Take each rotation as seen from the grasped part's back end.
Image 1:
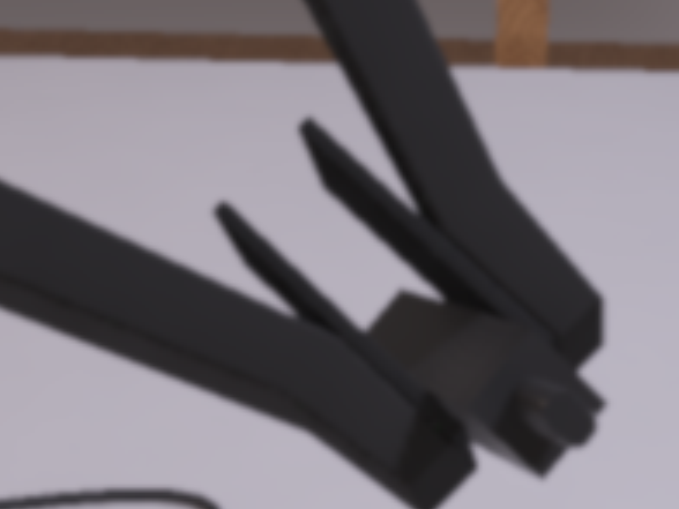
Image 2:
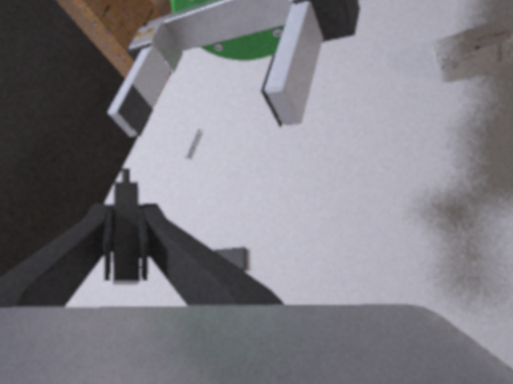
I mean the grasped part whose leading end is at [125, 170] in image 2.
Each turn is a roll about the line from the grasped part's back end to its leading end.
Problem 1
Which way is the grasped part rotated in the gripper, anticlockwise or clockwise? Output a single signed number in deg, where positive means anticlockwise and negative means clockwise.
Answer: -5
